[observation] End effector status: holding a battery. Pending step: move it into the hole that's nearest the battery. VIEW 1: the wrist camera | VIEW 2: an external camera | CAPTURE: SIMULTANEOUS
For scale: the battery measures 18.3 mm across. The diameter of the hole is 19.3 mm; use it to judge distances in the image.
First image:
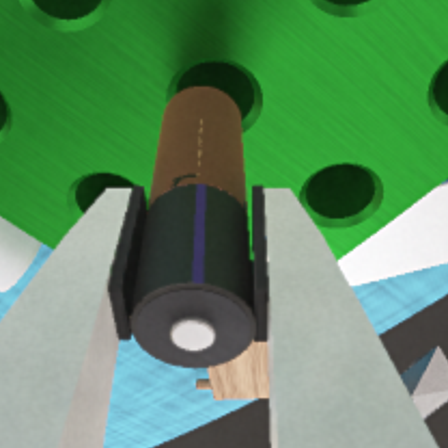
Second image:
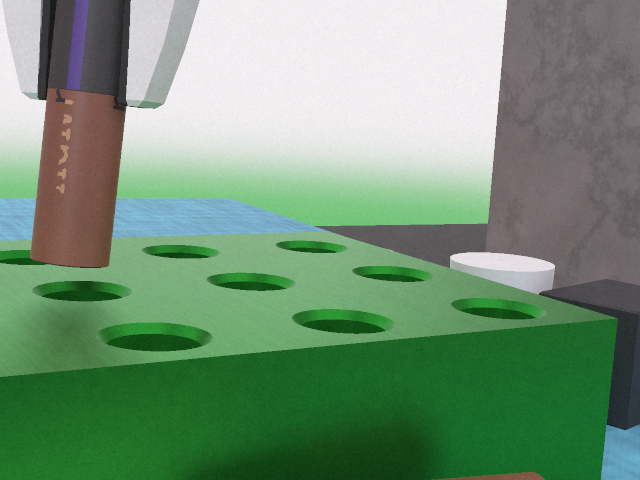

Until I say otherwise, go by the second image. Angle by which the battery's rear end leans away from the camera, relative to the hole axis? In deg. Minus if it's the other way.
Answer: 4
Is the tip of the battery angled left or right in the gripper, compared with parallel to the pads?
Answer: Left
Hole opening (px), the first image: (214, 100)
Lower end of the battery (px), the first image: (201, 121)
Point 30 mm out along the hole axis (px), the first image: (208, 179)
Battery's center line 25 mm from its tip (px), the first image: (199, 180)
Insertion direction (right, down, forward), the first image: [0.00, -0.52, 0.86]
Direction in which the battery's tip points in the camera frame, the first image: [-0.04, -0.43, 0.90]
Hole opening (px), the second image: (82, 290)
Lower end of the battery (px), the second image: (69, 262)
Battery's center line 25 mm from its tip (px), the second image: (80, 157)
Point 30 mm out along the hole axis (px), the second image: (85, 165)
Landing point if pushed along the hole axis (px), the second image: (69, 290)
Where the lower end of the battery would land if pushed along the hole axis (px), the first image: (203, 106)
